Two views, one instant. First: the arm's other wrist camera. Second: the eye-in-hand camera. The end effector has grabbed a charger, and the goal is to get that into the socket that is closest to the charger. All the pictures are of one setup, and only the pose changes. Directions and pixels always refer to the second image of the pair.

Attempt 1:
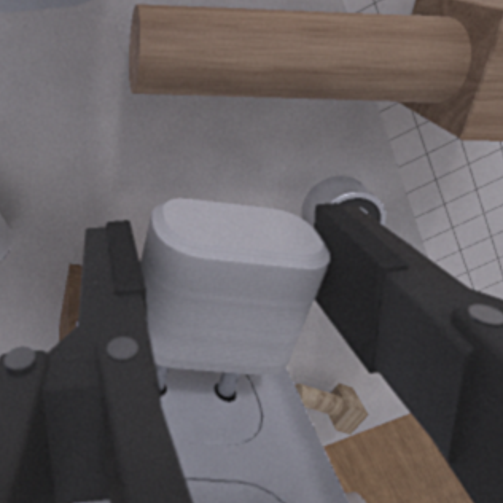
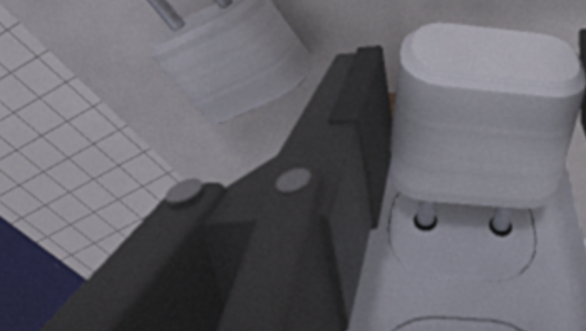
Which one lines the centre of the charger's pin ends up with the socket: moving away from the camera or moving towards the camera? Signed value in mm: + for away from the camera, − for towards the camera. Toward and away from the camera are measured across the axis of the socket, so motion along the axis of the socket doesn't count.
-0.2

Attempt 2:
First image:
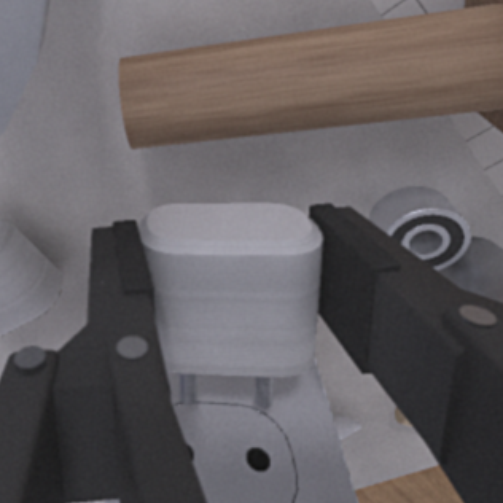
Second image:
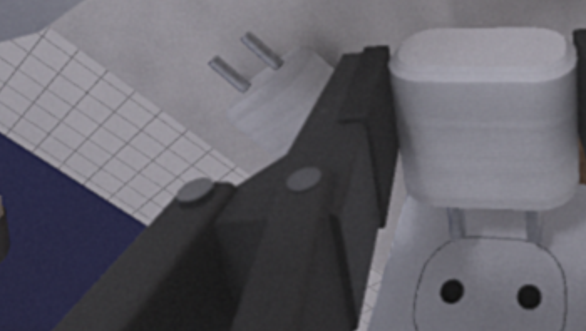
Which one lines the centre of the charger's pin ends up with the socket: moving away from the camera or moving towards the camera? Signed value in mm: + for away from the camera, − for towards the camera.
-6.2

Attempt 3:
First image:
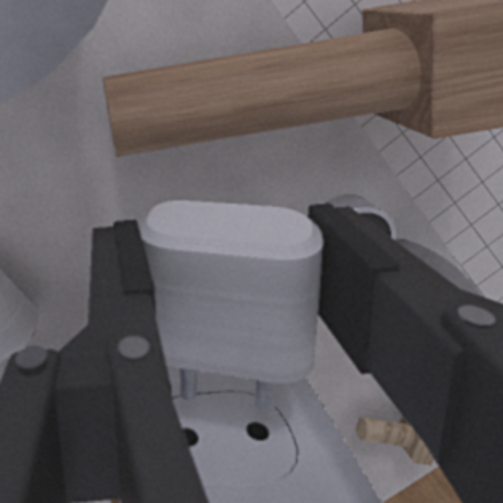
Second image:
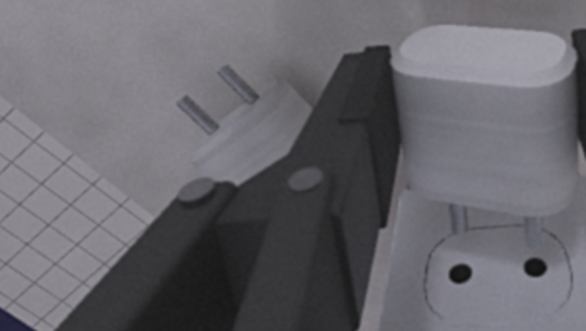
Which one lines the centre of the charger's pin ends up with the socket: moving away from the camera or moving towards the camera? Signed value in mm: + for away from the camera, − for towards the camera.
1.8

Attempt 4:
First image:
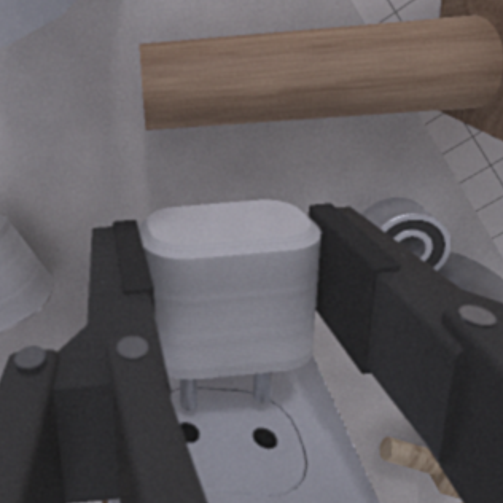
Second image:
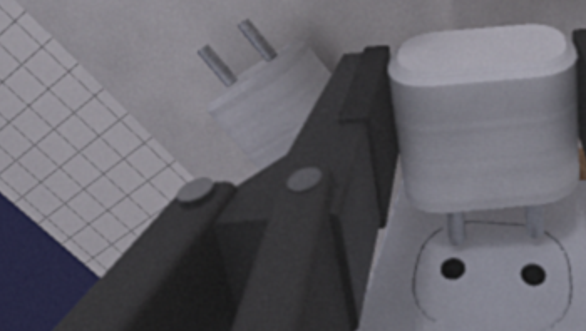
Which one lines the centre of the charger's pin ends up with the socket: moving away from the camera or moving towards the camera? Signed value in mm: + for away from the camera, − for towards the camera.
-5.9

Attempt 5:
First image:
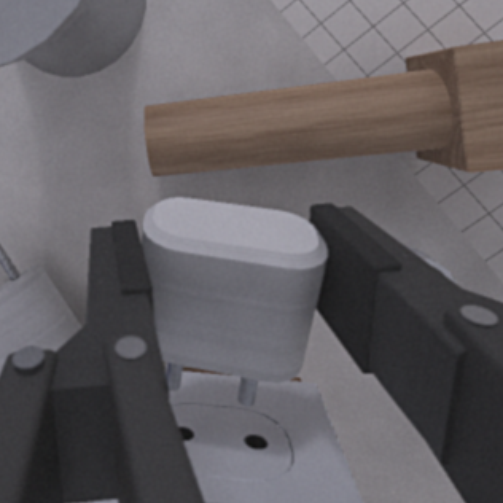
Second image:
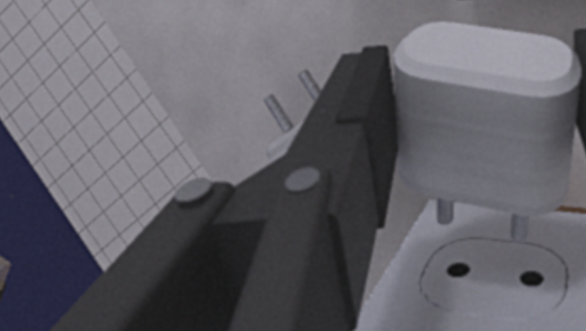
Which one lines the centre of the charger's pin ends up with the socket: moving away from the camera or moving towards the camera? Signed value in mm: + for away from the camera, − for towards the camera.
1.7
